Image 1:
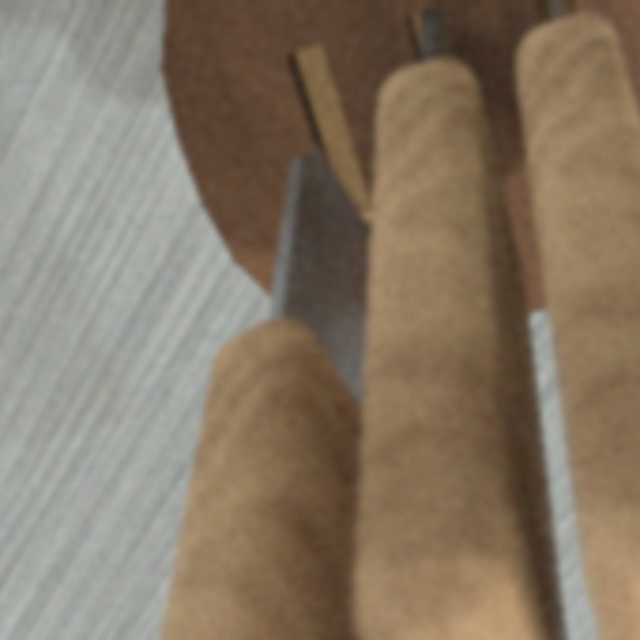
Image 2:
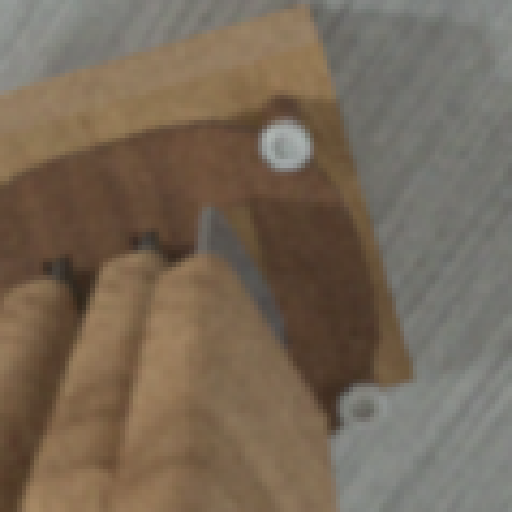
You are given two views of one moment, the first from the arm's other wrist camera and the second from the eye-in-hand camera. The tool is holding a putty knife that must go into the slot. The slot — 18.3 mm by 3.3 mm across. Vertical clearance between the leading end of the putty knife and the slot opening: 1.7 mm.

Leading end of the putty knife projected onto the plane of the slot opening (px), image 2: (243, 247)
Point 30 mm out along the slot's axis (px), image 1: (322, 296)
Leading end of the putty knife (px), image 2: (243, 251)

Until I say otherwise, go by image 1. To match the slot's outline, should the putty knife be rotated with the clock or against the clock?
with

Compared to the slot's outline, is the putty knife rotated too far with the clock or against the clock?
against
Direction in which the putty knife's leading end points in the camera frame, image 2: [0.00, -0.23, 0.97]

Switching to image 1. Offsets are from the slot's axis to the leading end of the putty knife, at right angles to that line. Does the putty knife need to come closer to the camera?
Yes.

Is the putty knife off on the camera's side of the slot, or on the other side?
the other side
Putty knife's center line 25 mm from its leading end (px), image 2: (242, 304)
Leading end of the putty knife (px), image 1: (350, 202)
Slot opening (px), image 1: (335, 153)
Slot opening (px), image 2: (254, 278)
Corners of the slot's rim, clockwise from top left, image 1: (285, 56), (320, 44), (382, 243), (349, 253)
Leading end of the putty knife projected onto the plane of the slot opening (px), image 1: (350, 195)
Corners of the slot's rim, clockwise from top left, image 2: (219, 211), (246, 203), (288, 344), (262, 351)
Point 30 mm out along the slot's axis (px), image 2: (254, 347)
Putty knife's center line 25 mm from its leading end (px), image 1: (341, 323)
